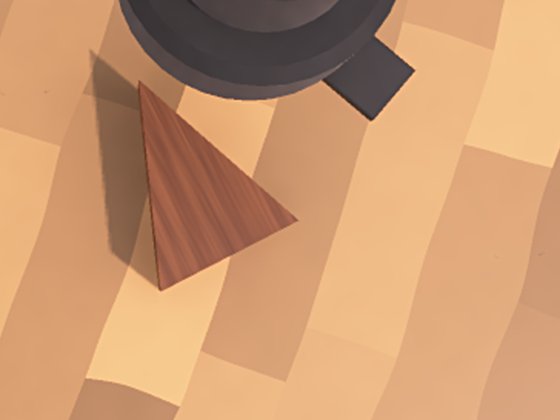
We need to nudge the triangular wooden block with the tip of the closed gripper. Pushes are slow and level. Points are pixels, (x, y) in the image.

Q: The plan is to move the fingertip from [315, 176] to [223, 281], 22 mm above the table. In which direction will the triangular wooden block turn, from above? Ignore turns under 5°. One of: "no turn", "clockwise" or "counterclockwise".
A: clockwise
